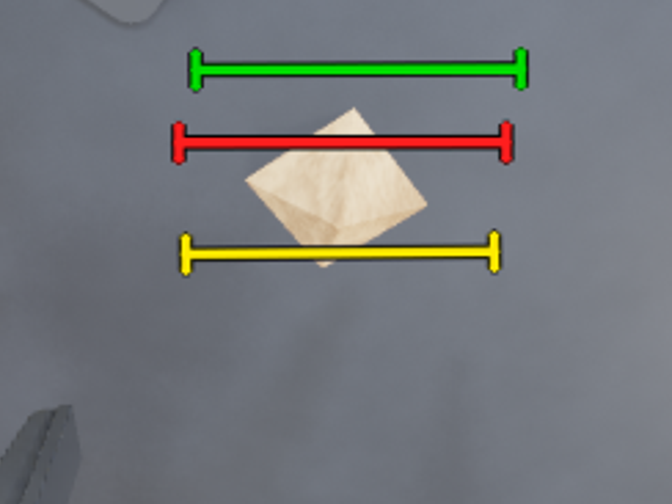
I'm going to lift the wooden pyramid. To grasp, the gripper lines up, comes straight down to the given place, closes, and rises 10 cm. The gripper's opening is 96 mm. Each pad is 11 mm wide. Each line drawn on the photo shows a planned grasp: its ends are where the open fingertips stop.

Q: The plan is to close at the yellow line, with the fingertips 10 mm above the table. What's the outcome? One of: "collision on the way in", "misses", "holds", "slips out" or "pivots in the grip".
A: slips out
